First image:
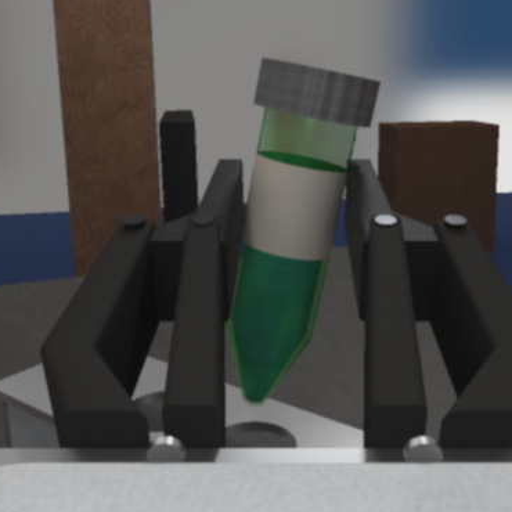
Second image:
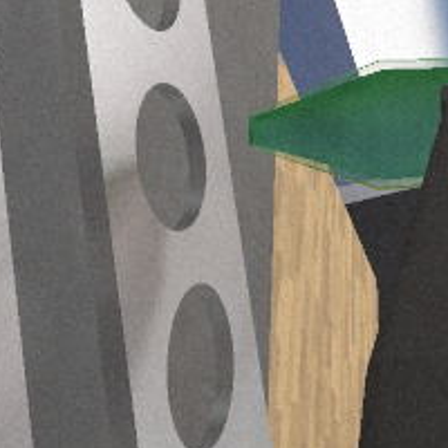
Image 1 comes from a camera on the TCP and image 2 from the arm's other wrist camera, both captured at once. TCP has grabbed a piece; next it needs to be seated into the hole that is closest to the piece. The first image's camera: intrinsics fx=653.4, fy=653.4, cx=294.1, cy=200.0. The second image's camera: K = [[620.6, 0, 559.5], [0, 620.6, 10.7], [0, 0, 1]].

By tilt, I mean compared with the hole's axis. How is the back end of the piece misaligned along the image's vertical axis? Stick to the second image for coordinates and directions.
Tilted down
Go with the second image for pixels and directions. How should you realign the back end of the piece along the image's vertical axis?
Tilt it up
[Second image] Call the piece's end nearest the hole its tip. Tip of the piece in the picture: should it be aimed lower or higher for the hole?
lower
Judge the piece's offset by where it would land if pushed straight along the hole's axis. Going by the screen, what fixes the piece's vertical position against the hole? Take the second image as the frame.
Bring it lower
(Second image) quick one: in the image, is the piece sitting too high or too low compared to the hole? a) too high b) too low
a
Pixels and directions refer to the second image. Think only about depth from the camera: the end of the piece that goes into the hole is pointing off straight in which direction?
Toward the camera
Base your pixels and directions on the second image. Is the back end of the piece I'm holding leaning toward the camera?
No.
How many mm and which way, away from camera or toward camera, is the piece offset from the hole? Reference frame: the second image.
3.6 mm away from the camera.
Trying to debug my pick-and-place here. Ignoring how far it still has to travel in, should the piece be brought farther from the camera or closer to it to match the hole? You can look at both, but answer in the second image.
Closer
